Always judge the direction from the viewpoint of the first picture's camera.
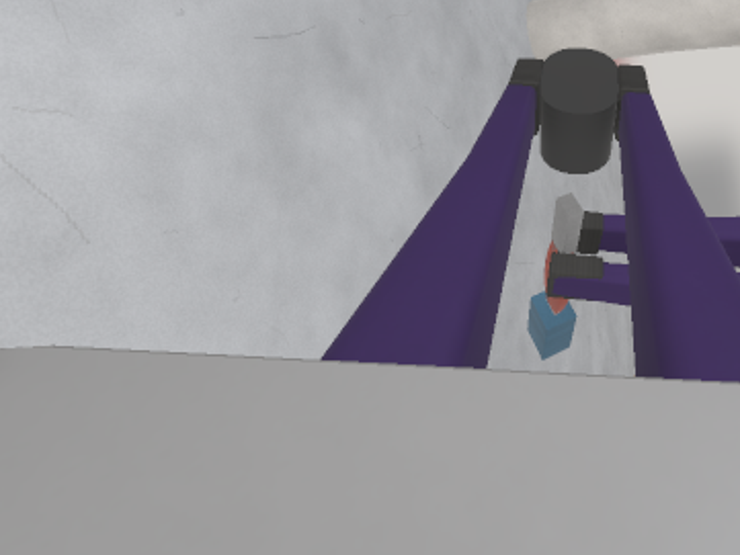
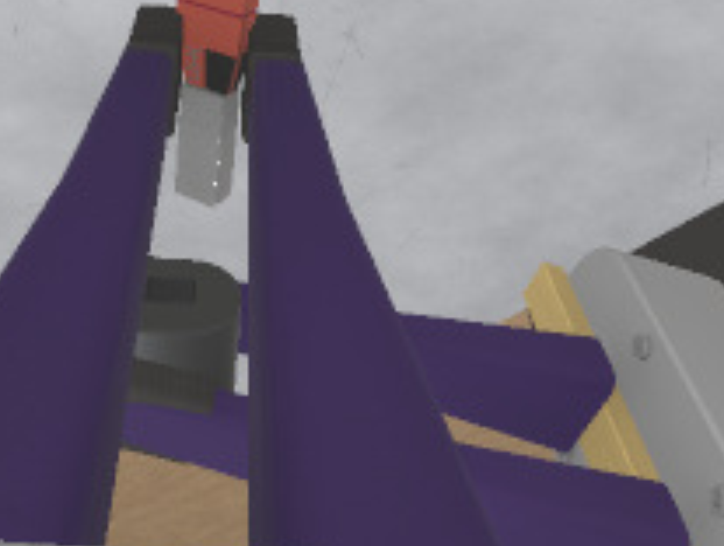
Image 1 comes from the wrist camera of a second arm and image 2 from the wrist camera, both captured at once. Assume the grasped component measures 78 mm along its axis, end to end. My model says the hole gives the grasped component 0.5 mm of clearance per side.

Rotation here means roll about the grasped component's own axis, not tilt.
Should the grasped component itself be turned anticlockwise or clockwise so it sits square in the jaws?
Clockwise

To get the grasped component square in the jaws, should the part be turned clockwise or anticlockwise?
Clockwise
